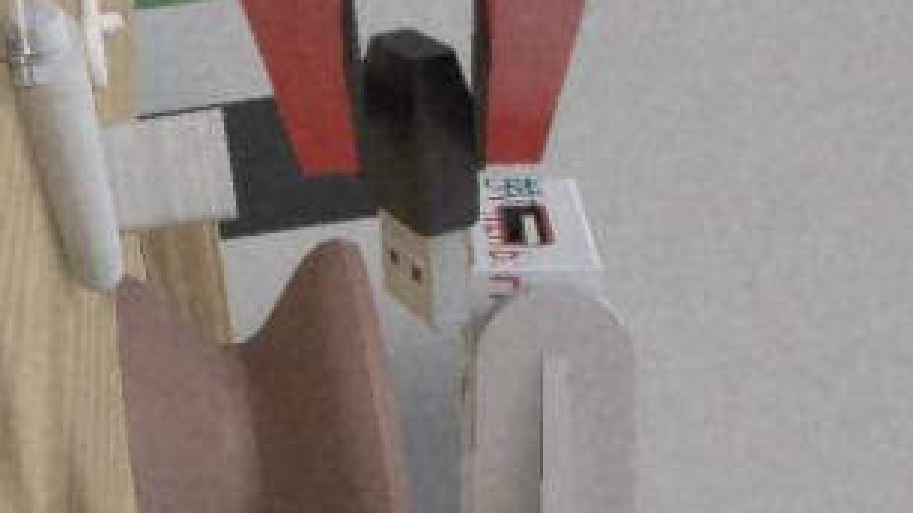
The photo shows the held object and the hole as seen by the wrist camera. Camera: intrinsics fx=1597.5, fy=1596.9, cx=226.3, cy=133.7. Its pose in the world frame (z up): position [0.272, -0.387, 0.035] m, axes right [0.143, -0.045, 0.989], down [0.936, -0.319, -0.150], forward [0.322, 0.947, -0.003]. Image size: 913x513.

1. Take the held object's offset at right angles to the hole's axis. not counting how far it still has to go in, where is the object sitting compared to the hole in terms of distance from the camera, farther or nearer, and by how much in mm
nearer, 28.3 mm
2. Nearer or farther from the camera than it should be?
nearer
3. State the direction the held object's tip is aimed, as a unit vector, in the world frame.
[1.00, 0.02, -0.06]
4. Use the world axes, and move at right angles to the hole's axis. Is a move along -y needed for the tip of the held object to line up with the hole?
No
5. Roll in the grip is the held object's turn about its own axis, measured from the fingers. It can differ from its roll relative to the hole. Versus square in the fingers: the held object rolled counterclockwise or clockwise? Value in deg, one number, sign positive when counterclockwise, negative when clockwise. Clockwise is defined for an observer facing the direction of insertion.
28
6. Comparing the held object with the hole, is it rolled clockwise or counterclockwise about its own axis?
Counterclockwise
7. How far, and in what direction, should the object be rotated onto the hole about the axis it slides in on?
28 degrees clockwise
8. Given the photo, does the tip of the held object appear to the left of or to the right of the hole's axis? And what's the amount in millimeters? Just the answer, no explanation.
11.9 mm left
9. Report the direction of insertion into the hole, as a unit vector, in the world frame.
[1.00, 0.00, -0.10]
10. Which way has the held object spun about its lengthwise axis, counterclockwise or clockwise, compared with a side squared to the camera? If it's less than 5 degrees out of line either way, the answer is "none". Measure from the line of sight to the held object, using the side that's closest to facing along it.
Counterclockwise
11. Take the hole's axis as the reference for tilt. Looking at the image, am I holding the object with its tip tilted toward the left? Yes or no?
No
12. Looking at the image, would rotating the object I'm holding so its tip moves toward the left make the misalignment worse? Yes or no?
No
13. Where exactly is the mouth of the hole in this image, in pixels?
[524, 224]
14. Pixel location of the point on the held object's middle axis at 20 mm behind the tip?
[416, 142]
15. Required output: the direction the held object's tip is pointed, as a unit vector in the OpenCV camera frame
[0.09, 0.94, 0.34]
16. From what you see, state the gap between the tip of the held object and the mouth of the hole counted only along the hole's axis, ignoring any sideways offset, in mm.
1.2
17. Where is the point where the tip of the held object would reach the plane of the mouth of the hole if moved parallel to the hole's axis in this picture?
[425, 316]
